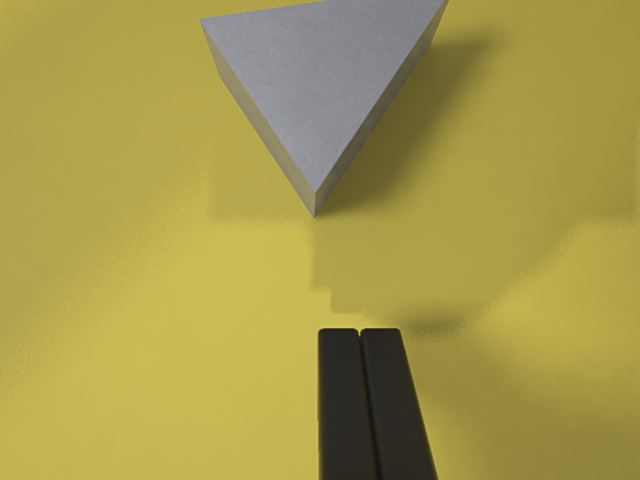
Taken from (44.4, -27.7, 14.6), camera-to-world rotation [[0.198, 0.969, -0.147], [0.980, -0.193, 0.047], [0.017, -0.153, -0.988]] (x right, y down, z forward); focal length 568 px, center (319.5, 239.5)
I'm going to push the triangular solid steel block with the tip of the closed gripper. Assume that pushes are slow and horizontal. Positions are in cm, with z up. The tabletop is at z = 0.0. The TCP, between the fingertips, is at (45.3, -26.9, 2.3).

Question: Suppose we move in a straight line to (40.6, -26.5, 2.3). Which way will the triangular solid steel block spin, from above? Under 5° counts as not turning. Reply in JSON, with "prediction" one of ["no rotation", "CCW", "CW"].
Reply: {"prediction": "CW"}
